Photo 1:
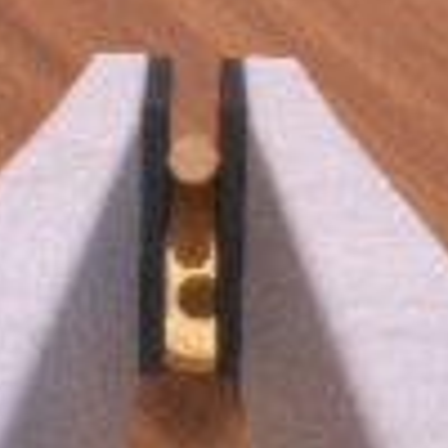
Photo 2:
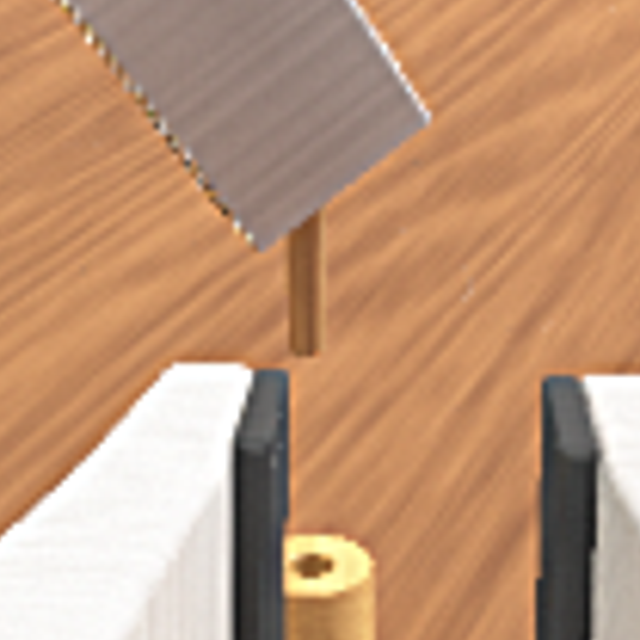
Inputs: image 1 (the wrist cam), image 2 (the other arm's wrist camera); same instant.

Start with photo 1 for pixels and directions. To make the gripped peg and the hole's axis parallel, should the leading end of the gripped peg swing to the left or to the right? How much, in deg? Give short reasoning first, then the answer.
Leading end at [191, 250]
30 mm back along its center line: [193, 174]
If it were straight, that would be at [194, 175]
The difference has a component of 0.7 px to the left
At about 12.01 px/mm, that's 0.7 / 12.01 = 0.1 mm
Its top leans asin(0.1 / 30) = 0° that way
=> 0°
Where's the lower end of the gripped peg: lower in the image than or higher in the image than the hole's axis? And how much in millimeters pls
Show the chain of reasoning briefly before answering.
Leading end at [191, 250], hole at [200, 297]
Gap along the axis ≈ 26.1 mm
Pushed straight in, it lands at [190, 295]
Its miss has a component of 2.1 px toward the top of the picture
Scale that way ≈ 8.5 px/mm
Offset = 2.1 / 8.5 = 0.2 mm
=> 0.2 mm higher
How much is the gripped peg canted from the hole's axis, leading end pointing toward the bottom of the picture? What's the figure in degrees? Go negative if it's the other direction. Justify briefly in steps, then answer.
Leading end at [191, 250]
30 mm back along its center line: [193, 174]
If it were straight, that would be at [194, 175]
The difference has a component of 1.2 px toward the top of the picture
At about 11.76 px/mm, that's 1.2 / 11.76 = 0.1 mm
Its top leans asin(0.1 / 30) = 0° that way
=> 0
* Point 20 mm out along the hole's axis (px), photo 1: [202, 264]
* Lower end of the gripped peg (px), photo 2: [307, 350]
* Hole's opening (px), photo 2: [311, 564]
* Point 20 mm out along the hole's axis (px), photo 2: [309, 405]
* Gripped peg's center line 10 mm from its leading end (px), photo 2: [306, 265]
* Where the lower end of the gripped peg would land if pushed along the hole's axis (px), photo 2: [309, 559]
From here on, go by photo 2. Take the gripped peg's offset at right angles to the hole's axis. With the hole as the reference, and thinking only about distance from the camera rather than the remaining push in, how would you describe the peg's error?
Further from the camera than the target
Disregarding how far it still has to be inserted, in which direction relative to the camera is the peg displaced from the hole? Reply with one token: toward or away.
away
